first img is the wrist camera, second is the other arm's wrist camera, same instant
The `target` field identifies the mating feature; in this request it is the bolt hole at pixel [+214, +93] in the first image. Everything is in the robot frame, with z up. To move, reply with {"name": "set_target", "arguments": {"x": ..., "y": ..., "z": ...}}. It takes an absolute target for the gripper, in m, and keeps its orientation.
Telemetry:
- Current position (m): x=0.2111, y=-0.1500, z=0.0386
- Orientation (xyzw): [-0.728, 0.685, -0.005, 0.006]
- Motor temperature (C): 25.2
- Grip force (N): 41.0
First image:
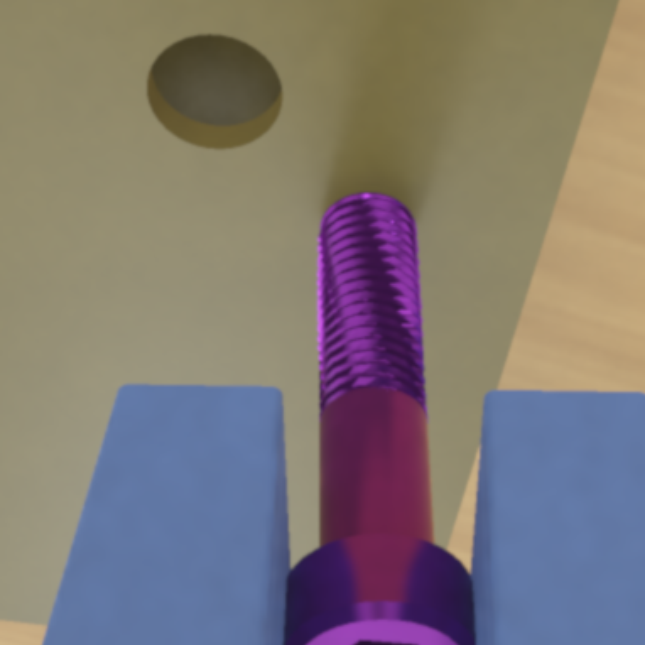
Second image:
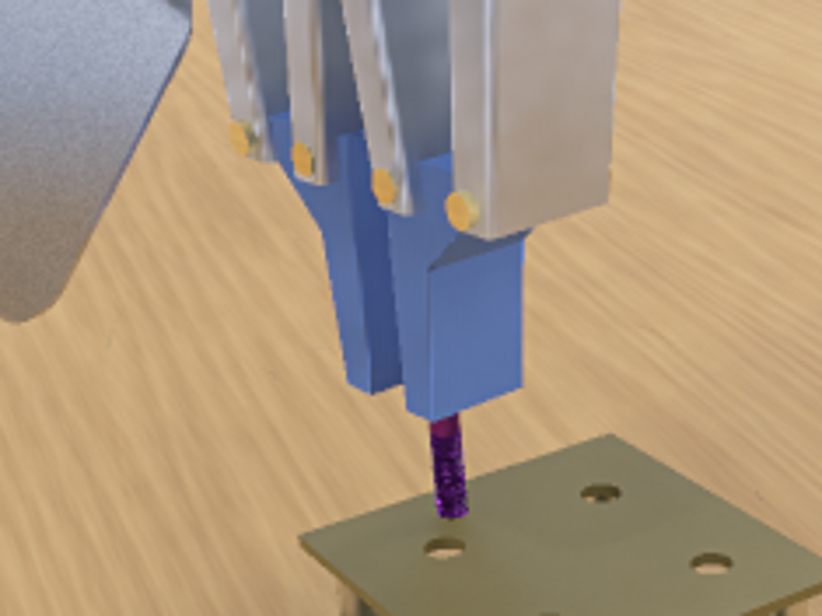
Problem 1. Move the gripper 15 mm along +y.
{"name": "set_target", "arguments": {"x": 0.2111, "y": -0.1350, "z": 0.0386}}
